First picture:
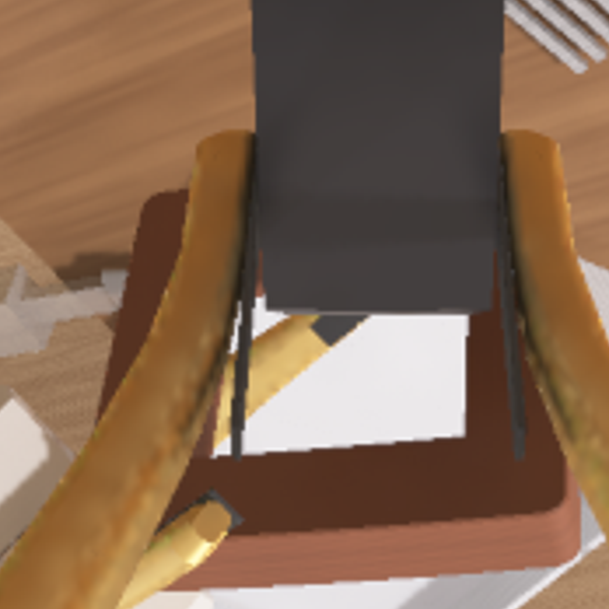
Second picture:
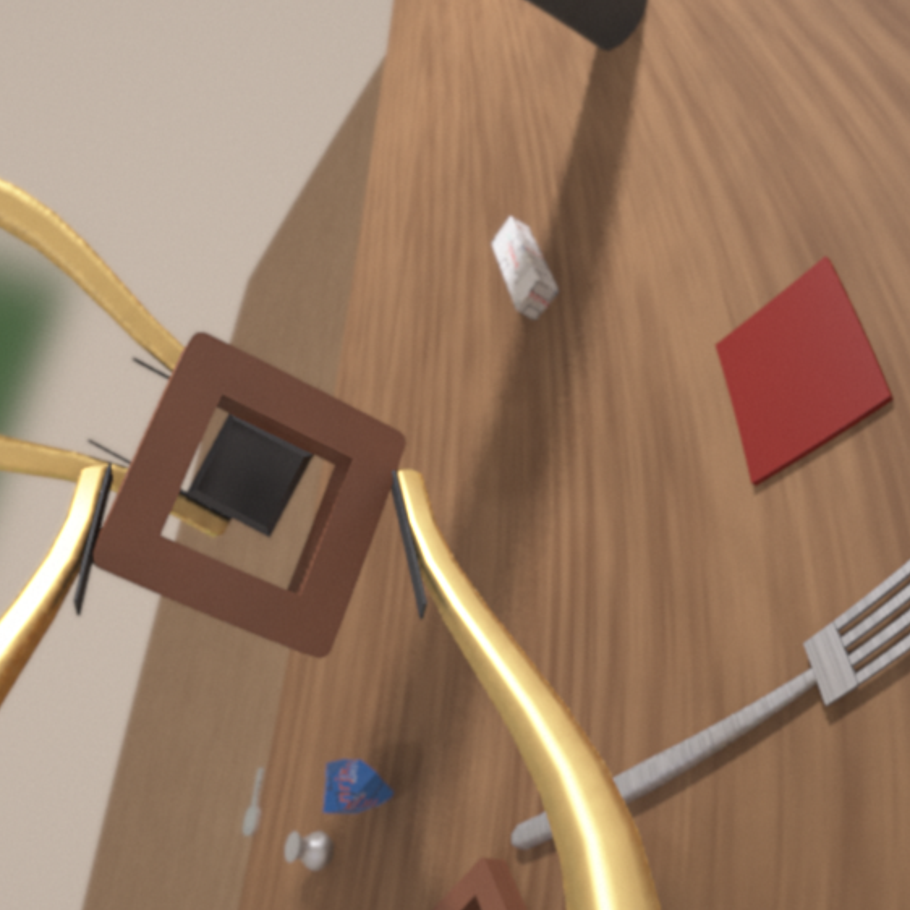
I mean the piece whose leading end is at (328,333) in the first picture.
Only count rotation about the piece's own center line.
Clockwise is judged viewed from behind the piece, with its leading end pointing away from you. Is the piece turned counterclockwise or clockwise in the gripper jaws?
Clockwise

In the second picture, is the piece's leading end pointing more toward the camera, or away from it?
Away

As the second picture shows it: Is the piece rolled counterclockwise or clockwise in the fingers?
Clockwise
